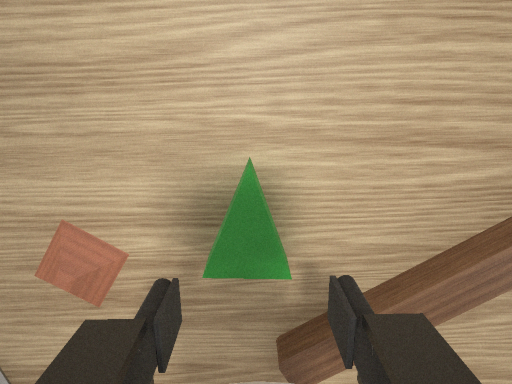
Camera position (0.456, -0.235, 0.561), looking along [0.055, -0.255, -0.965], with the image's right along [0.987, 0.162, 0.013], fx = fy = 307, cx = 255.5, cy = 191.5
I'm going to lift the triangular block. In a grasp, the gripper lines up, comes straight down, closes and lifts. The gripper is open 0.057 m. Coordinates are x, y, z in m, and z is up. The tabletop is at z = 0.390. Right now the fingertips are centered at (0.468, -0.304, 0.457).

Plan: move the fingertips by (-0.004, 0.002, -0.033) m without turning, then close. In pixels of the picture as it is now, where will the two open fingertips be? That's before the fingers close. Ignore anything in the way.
(188, 253) and (305, 251)

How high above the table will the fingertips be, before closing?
0.034 m

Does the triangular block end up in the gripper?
No

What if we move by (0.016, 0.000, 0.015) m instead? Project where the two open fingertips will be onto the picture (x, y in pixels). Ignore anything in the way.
(218, 333) and (385, 329)

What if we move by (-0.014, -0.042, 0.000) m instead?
(138, 382) and (274, 379)

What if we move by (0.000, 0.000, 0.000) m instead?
(181, 299) and (328, 296)

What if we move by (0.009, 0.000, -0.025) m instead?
(212, 270) and (334, 268)

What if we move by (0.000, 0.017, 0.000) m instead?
(185, 260) and (338, 257)

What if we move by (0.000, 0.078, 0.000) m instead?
(205, 89) and (381, 87)

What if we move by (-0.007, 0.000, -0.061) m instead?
(191, 234) and (290, 233)

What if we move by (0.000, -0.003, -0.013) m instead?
(187, 286) and (319, 283)
